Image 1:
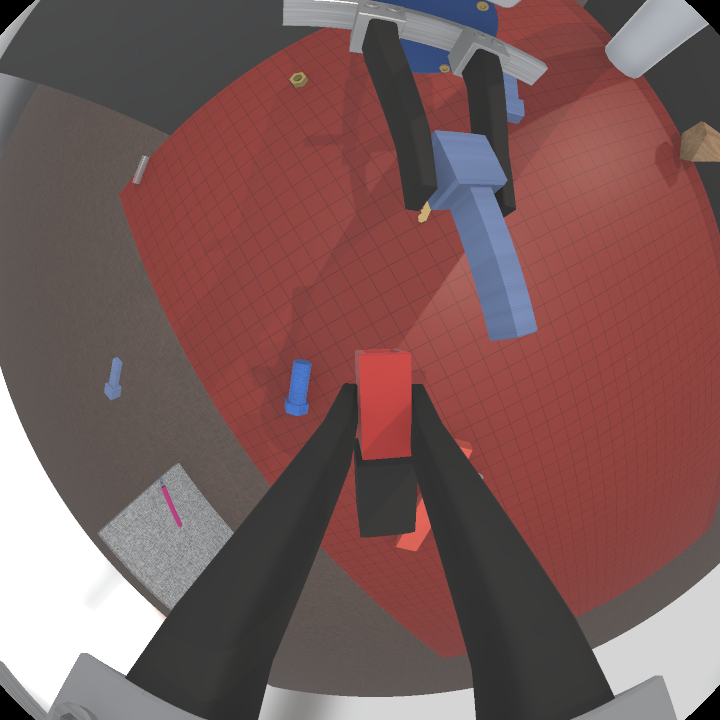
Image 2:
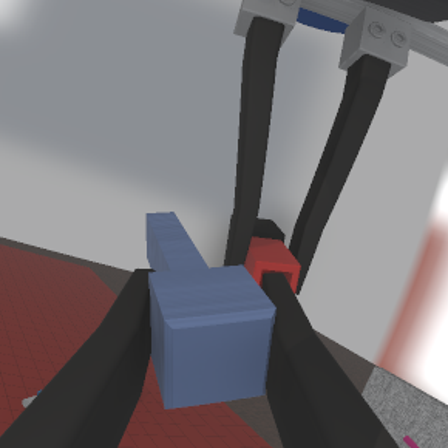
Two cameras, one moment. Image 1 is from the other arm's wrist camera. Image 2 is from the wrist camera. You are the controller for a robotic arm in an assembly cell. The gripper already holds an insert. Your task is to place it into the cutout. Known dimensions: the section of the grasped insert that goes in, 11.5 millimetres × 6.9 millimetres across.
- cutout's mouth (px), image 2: (273, 293)
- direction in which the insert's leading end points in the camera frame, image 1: [0.25, 0.97, 0.03]
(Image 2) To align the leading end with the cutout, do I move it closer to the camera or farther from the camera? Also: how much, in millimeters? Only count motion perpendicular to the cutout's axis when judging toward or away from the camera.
farther, 24.5 mm
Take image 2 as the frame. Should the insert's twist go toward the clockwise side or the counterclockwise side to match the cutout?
clockwise
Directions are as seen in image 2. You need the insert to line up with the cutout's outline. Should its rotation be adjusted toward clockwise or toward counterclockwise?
It should be adjusted toward clockwise.
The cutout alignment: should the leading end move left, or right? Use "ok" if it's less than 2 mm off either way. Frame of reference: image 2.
right
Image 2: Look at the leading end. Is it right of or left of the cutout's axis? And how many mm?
left, 24.7 mm
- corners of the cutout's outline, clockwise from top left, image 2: (262, 269), (292, 272), (283, 317), (253, 314)
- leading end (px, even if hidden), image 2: (159, 234)
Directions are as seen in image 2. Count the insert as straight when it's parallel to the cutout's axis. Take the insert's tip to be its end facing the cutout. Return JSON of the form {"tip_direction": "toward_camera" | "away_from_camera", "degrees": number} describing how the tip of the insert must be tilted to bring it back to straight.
{"tip_direction": "away_from_camera", "degrees": 9}
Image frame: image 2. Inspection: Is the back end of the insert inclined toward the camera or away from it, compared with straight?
The back end is inclined 9° away from the camera.
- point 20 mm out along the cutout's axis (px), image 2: (288, 325)
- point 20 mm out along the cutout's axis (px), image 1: (377, 276)
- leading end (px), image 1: (513, 336)
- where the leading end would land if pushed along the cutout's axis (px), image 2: (160, 230)
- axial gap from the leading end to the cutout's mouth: 3.3 mm
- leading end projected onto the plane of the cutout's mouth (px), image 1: (513, 350)
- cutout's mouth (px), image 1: (380, 351)
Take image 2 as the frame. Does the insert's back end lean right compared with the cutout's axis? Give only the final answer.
yes
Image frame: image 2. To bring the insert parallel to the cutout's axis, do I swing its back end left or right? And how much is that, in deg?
left, 10 degrees
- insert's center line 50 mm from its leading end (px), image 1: (453, 160)
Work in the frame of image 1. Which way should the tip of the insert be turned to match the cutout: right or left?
Left
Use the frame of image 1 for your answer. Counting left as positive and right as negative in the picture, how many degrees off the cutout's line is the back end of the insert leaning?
13°
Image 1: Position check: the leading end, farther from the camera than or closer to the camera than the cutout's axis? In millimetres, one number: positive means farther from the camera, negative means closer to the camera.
-1.7
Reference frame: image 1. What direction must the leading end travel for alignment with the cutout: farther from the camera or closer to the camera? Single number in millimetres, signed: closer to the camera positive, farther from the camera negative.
-1.7
